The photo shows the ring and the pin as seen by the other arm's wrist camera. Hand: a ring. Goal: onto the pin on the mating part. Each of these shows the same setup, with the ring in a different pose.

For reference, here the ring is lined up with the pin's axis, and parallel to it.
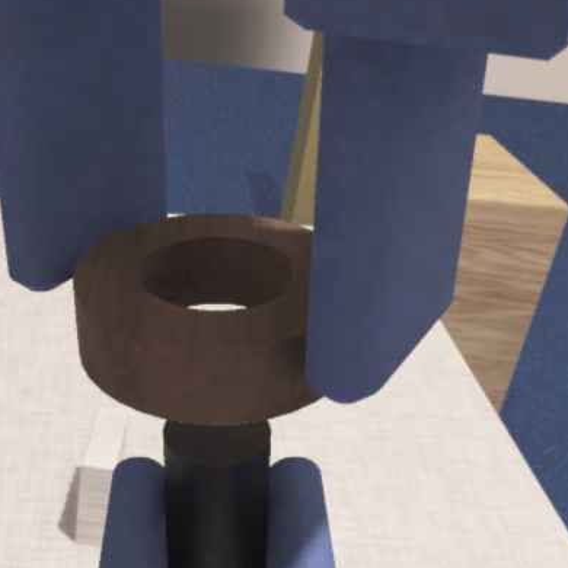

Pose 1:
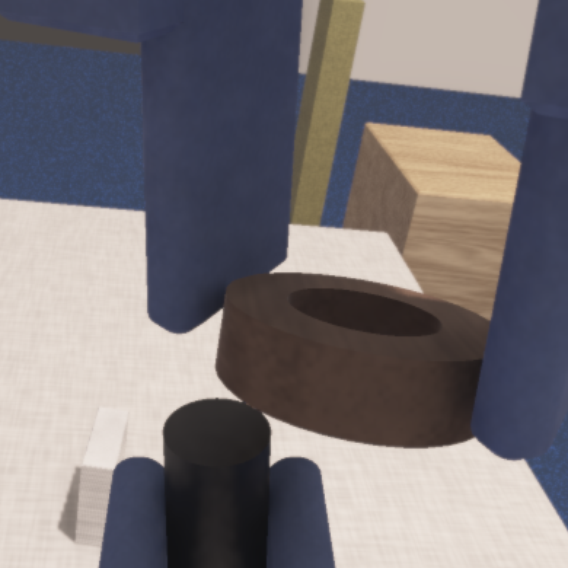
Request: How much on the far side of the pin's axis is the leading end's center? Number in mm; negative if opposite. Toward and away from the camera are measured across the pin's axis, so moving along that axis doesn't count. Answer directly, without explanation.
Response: -1
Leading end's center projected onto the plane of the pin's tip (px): x=345, y=443
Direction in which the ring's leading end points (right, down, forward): [-0.14, 0.97, 0.22]

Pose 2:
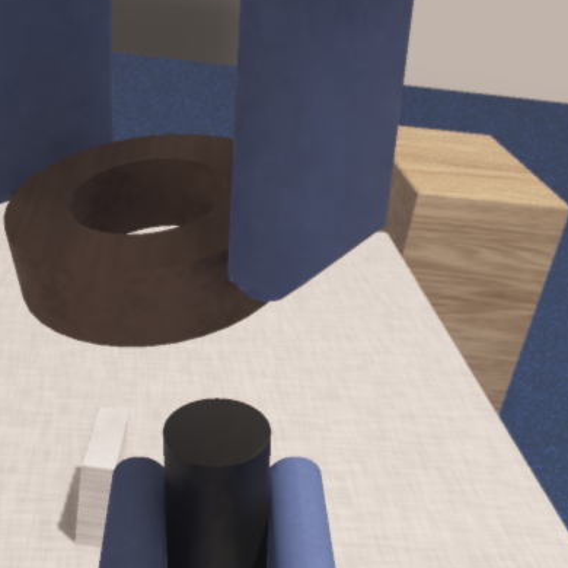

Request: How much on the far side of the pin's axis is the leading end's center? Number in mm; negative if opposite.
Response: +4
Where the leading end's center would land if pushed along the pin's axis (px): x=163, y=409
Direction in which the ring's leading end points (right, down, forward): [0.10, 0.84, 0.53]

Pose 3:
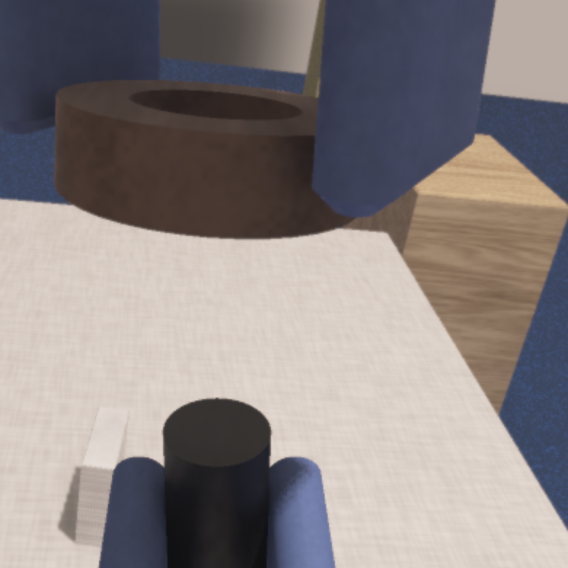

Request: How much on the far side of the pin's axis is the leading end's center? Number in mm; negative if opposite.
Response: -1
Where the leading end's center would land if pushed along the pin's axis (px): x=209, y=437
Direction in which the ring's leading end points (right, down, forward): [-0.08, 0.94, 0.32]

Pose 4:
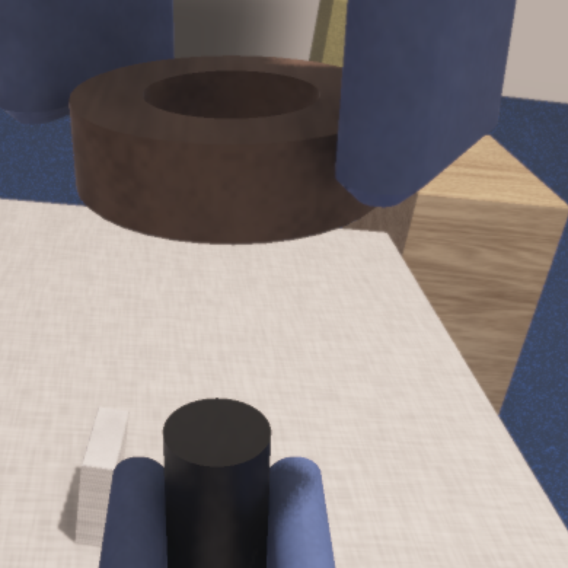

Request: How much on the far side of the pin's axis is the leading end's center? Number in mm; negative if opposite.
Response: -1
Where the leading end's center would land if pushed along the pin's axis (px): x=229, y=437
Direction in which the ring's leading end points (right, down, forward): [0.01, 0.90, 0.44]

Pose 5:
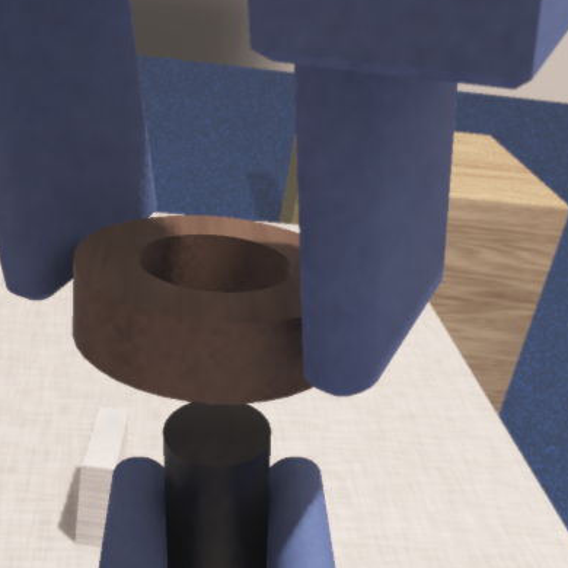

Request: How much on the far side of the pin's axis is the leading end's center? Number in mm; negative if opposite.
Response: +1
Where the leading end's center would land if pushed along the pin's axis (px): x=209, y=423
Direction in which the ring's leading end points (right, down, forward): [-0.08, 0.93, 0.36]

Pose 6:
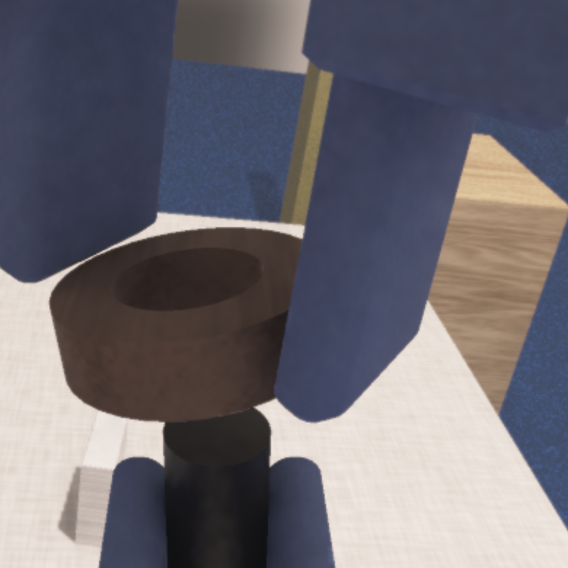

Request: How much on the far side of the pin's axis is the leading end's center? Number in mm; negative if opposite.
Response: +1
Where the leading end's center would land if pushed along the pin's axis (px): x=199, y=423
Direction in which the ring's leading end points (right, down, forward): [0.13, 0.92, 0.37]

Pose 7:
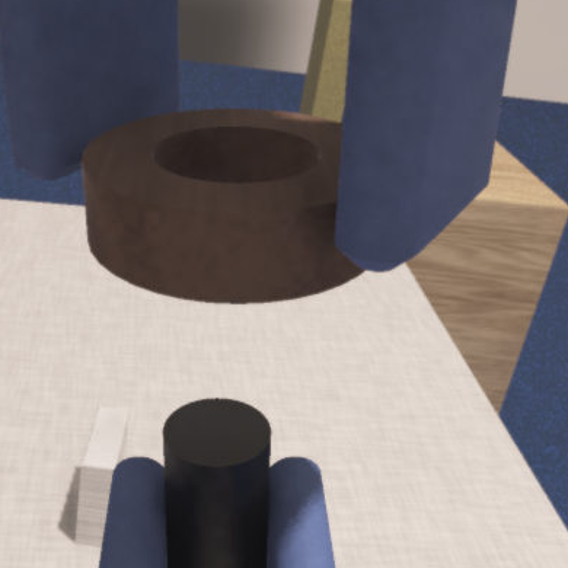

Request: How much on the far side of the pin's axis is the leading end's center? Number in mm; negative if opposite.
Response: 0
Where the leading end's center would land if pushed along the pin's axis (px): x=232, y=430
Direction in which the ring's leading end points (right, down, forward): [0.00, 0.90, 0.45]
